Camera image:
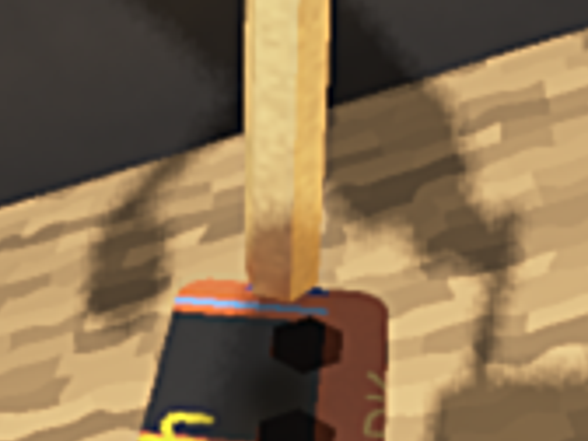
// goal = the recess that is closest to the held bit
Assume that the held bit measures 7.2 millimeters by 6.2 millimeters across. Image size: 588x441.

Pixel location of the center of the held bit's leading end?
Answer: (281, 279)
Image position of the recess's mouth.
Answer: (306, 344)
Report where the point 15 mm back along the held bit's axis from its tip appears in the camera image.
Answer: (284, 145)
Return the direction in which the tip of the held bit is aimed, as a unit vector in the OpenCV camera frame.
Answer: [-0.02, 0.90, 0.43]
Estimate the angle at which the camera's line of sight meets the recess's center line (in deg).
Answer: 46°
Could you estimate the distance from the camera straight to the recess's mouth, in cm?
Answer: 11.9 cm
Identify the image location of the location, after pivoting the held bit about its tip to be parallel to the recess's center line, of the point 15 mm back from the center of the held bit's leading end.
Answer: (284, 145)
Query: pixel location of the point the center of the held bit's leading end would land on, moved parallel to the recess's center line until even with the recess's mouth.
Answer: (280, 333)
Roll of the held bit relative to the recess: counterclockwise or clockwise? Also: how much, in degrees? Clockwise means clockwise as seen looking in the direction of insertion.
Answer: Counterclockwise, 19°
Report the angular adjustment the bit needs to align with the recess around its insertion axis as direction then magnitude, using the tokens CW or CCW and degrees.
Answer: CW 19
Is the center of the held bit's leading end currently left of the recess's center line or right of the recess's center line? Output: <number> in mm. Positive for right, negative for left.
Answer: -2.6
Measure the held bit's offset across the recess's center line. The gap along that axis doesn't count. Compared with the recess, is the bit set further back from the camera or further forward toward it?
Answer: Further back
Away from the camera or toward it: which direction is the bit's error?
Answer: Away from the camera.
